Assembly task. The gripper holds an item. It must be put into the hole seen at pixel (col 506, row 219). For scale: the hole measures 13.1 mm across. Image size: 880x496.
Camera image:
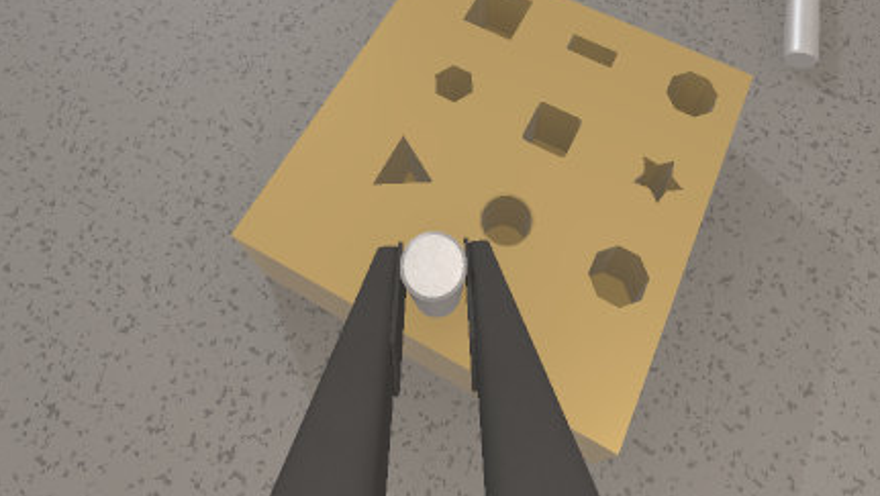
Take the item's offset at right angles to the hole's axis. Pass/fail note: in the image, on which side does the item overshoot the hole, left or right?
Left
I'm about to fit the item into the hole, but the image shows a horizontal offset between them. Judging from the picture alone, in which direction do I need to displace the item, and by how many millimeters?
Right, 17.3 mm.
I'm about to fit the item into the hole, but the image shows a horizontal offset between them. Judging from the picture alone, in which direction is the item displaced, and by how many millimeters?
Left, 17.3 mm.
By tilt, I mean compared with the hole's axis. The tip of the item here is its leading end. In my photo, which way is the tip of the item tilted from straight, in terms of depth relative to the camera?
Away from the camera
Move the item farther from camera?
Yes
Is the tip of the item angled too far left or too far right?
Too far left
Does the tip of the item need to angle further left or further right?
Further right
